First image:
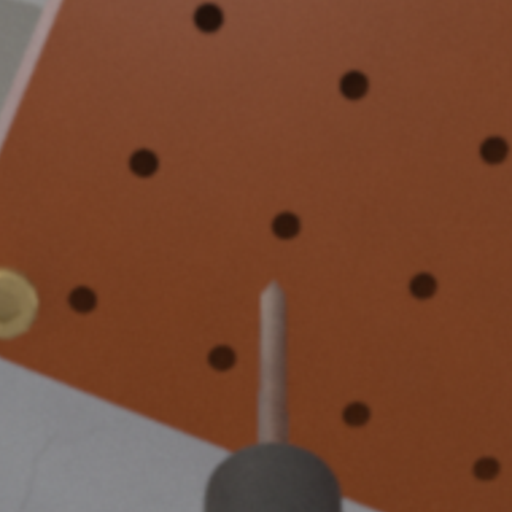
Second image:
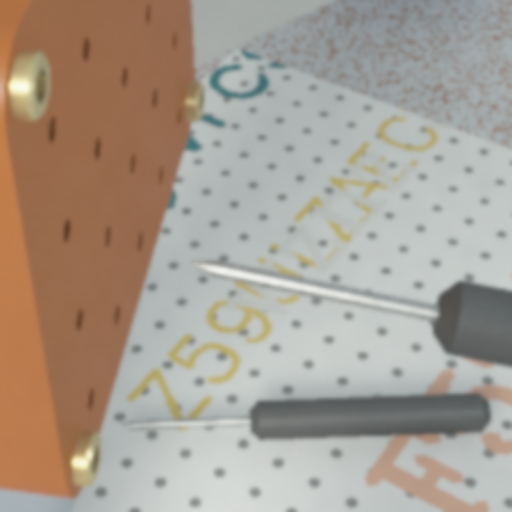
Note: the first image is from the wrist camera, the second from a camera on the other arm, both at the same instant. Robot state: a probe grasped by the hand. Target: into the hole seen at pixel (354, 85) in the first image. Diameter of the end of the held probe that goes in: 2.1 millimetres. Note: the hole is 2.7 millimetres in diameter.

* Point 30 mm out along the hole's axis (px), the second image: (357, 171)
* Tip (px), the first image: (273, 282)
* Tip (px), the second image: (191, 263)
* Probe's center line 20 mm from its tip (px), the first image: (273, 404)
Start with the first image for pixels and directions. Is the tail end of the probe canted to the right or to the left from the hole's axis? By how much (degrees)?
2.9° left
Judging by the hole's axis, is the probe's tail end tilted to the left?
Yes
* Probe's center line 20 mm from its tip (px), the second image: (353, 296)
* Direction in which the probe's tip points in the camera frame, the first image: [0.00, -0.49, 0.87]
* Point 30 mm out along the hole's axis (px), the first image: (397, 166)
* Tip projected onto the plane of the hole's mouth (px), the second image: (108, 255)
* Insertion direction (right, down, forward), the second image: [-0.98, -0.08, 0.17]
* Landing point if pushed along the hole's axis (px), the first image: (267, 247)
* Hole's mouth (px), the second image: (97, 148)
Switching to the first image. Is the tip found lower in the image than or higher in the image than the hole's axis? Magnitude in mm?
14.6 mm lower
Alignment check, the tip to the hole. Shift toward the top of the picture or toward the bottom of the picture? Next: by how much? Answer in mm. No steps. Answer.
14.6 mm up
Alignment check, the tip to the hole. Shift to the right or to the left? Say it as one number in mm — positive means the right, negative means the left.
7.6
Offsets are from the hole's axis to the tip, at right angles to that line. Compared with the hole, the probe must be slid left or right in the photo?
Right
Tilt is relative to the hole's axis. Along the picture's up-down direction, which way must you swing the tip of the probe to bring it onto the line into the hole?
Downward
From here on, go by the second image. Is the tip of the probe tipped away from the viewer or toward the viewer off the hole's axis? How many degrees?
7.0° toward
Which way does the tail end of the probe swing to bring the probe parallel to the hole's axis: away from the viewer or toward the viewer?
Toward
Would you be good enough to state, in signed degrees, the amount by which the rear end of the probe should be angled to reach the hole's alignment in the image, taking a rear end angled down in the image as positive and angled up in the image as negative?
-6.0°
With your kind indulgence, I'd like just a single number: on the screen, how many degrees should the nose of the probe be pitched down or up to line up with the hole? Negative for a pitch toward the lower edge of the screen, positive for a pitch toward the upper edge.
-6.0°
